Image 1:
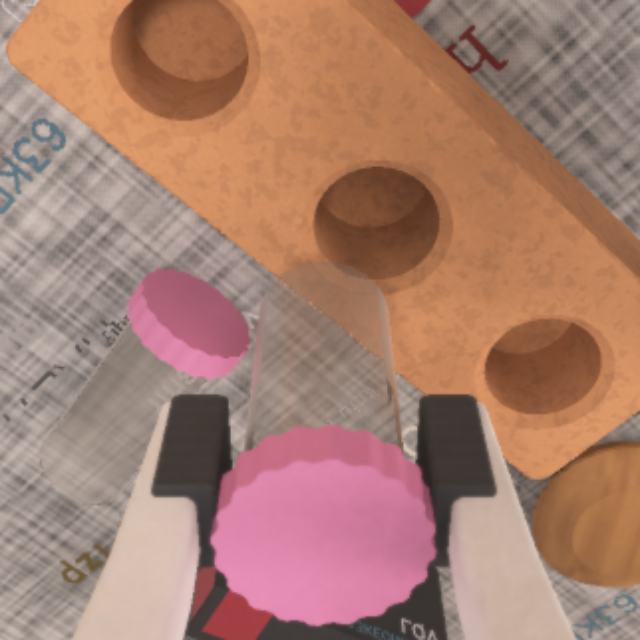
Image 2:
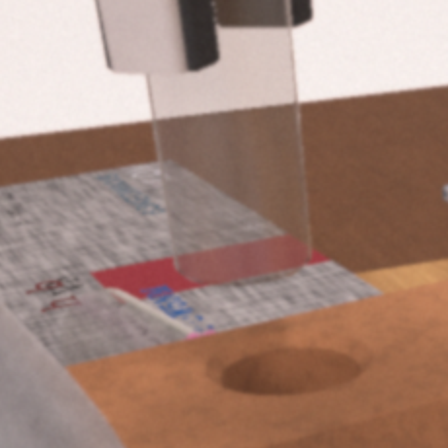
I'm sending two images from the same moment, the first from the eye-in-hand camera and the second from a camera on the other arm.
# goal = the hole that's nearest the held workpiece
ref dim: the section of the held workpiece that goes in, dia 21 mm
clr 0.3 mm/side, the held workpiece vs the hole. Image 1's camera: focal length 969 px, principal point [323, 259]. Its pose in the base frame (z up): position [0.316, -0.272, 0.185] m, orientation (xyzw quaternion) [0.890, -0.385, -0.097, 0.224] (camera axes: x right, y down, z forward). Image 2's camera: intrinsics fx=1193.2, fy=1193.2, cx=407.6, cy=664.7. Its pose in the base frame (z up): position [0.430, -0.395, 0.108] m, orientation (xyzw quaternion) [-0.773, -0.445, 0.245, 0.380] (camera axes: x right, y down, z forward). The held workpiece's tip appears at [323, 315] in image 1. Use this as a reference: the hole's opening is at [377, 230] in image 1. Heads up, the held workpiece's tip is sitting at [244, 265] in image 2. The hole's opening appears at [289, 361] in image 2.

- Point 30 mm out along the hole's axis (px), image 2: [267, 151]
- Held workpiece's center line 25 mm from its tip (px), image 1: [323, 407]
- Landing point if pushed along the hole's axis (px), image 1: [323, 281]
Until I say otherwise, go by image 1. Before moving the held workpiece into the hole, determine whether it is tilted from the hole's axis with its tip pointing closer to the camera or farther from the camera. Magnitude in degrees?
0°
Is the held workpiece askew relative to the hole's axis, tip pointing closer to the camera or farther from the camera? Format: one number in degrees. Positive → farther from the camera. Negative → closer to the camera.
0
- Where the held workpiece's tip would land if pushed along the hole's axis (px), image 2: [252, 334]
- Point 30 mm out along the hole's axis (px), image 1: [387, 325]
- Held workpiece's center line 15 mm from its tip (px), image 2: [232, 163]
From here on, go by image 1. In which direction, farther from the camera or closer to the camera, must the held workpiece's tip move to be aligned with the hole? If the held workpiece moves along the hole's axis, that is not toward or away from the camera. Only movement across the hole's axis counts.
Closer
